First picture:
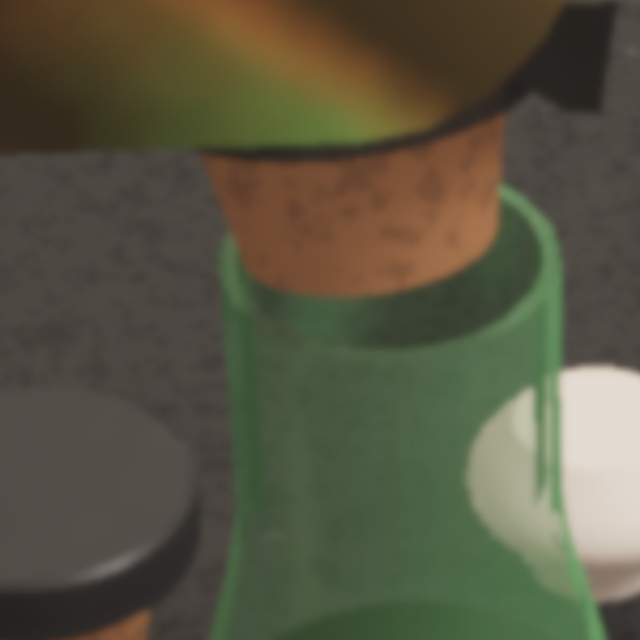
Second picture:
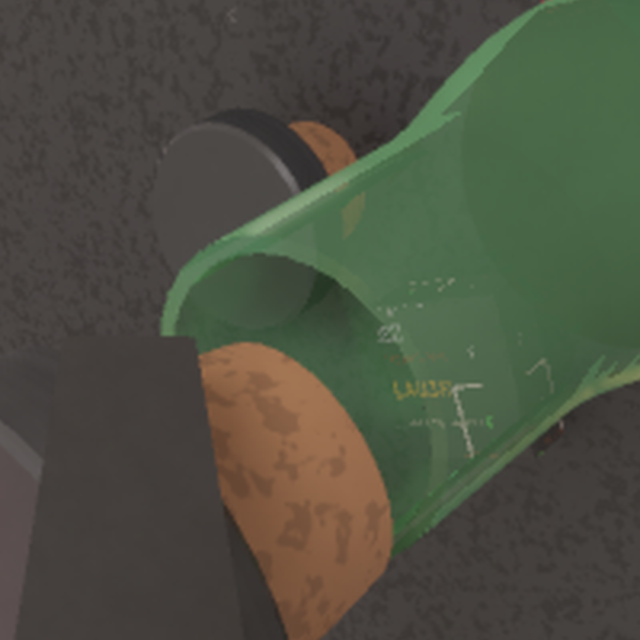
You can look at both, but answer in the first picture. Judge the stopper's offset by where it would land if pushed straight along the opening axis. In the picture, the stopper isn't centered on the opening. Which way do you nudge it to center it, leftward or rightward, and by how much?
Rightward, 2.0 mm

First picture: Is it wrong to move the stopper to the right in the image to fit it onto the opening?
No

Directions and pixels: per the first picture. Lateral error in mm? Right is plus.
-2.0 mm

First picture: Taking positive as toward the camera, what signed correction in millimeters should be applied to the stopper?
-4.3 mm

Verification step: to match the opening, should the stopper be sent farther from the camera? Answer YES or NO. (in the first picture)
YES

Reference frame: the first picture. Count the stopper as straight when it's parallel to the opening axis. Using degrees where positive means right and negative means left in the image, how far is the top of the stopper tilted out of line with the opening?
-5°

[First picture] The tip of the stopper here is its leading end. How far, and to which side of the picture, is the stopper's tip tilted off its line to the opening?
5° to the right

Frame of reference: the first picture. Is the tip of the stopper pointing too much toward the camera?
Yes
